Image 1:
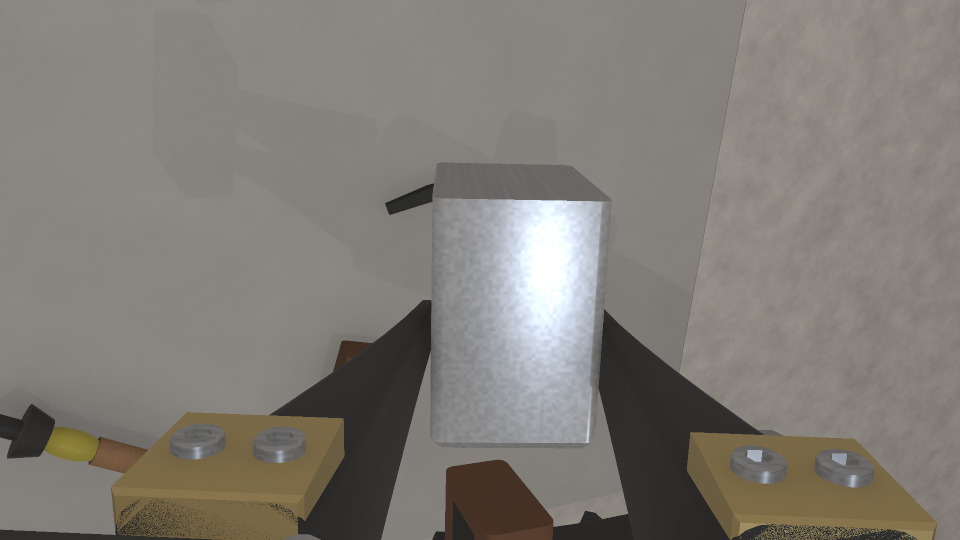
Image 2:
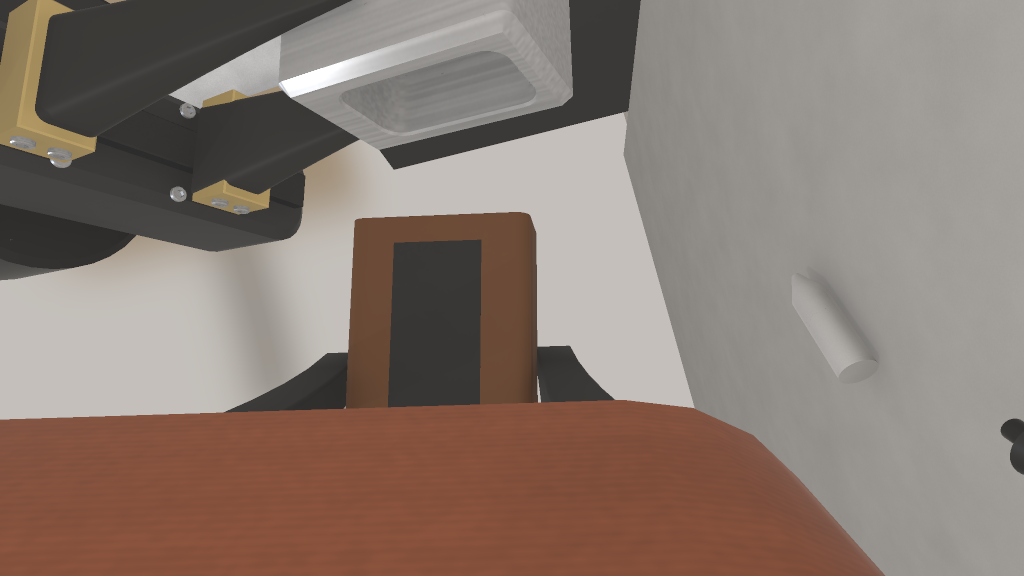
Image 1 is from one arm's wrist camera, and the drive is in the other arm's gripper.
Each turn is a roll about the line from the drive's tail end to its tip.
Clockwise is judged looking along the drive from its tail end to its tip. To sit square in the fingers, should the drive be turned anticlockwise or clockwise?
Clockwise

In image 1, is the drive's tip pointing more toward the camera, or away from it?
Toward
